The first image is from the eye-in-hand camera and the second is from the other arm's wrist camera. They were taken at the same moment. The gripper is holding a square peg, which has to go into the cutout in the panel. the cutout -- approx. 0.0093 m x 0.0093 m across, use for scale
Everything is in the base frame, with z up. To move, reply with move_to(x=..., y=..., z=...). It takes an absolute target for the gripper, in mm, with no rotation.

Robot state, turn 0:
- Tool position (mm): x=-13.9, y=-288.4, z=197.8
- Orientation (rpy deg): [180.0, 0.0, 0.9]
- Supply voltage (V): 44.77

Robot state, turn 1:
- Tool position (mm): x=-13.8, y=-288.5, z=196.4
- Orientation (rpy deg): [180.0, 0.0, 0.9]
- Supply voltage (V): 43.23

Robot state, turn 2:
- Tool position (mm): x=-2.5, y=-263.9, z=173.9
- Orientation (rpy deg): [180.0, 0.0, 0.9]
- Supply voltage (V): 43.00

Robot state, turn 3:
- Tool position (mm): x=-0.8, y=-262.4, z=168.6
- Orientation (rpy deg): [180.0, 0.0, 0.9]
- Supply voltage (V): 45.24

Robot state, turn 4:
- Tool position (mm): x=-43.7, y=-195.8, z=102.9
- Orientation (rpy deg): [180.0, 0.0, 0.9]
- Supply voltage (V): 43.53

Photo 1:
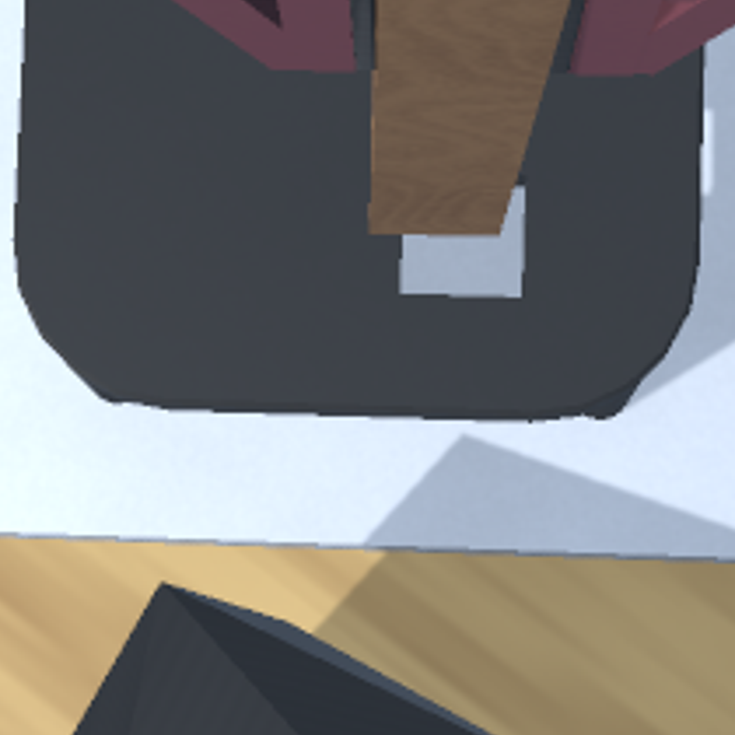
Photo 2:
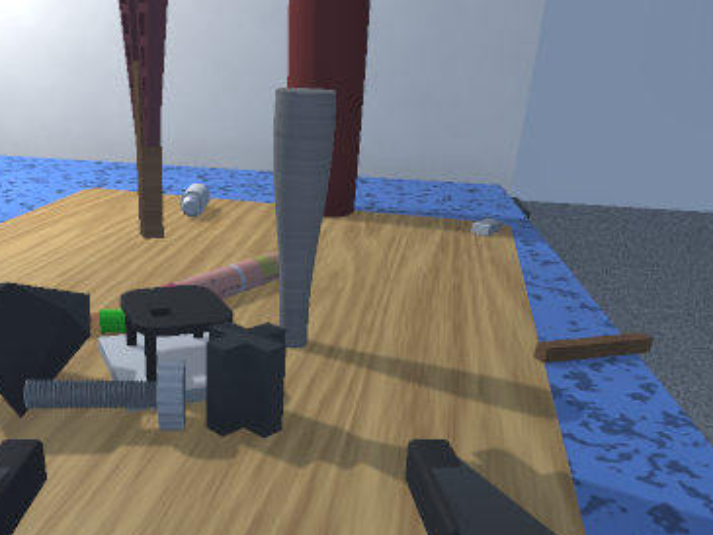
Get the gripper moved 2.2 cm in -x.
move_to(x=-65.7, y=-195.8, z=102.9)
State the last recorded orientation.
[180.0, 0.0, 0.9]
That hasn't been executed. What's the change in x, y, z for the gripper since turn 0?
x=-29.8, y=92.6, z=-94.9
